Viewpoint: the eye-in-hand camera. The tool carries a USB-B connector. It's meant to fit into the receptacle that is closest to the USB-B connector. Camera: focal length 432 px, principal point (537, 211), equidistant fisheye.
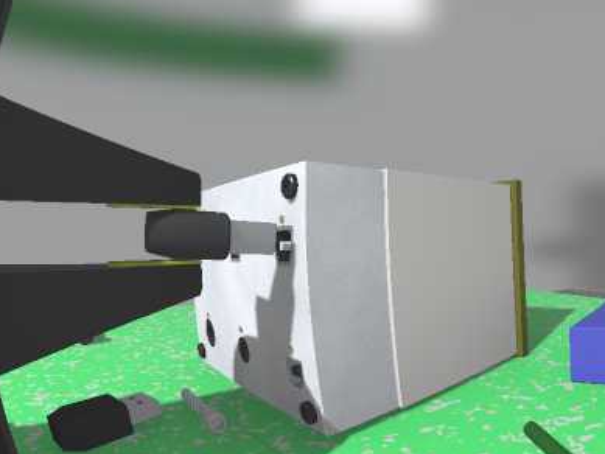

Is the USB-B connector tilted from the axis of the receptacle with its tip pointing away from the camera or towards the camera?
towards

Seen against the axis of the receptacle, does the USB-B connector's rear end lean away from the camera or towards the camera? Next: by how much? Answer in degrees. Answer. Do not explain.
3.7° away

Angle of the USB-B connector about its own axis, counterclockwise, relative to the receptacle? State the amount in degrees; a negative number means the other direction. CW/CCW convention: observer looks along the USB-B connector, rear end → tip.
-3.1

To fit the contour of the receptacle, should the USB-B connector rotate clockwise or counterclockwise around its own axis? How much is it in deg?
3.1° counterclockwise

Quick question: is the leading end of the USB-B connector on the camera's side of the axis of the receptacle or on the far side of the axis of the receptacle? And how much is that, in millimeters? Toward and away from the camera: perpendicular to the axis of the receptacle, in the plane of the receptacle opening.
4 mm to the camera's side

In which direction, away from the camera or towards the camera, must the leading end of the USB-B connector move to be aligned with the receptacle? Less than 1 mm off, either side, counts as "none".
away

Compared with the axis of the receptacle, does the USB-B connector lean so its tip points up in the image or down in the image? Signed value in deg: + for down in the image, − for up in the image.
+3.3

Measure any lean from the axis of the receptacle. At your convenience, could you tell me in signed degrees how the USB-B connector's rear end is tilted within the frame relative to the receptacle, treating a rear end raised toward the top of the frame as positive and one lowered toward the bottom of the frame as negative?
+3.3°
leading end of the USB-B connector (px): (269, 238)
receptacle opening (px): (282, 246)
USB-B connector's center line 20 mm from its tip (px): (191, 234)
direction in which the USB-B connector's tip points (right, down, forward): [0.52, 0.07, 0.85]
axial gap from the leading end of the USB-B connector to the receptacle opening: 6 mm
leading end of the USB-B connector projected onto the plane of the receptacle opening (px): (289, 237)
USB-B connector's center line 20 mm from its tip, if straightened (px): (193, 239)
